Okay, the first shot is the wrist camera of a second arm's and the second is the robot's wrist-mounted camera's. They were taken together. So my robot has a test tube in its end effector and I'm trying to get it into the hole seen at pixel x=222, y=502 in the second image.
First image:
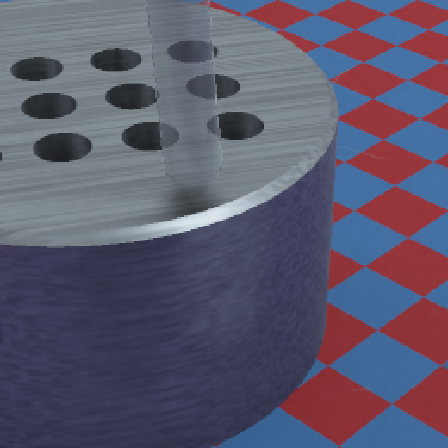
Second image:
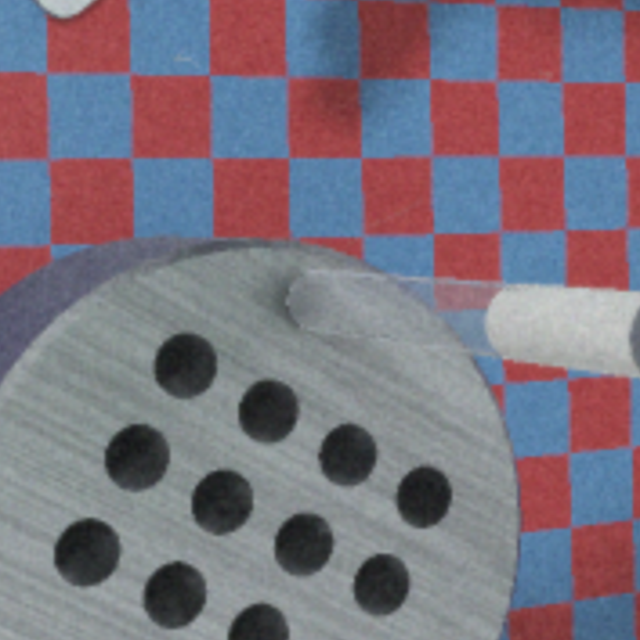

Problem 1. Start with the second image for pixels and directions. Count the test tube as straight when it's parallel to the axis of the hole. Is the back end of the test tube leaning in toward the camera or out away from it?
away

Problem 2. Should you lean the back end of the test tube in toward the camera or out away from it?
toward

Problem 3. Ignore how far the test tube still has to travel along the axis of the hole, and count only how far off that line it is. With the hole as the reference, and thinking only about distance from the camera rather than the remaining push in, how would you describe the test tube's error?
Further from the camera than the target

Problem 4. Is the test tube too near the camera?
No

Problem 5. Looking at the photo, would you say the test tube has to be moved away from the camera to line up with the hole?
No

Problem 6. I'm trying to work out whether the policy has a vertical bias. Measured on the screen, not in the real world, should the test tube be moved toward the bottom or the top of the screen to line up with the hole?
Bottom

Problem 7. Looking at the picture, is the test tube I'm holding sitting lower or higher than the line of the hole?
higher
